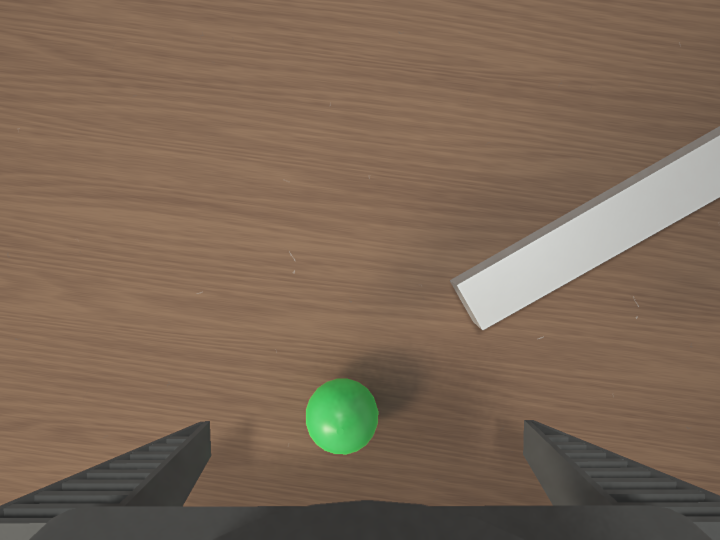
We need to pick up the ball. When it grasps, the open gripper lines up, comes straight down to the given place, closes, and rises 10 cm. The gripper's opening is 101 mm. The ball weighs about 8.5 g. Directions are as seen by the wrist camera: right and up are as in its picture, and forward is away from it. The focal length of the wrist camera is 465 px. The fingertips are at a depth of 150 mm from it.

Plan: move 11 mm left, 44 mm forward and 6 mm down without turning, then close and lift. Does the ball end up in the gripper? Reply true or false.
true

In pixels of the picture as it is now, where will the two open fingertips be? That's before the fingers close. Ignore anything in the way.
(217, 413) and (458, 412)

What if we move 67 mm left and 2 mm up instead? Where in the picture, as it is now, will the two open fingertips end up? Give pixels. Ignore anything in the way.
(3, 431) and (315, 430)

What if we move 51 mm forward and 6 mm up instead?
(248, 381) and (482, 380)

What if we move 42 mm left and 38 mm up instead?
(81, 322) and (393, 320)

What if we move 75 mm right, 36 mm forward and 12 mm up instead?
(425, 375) and (679, 374)
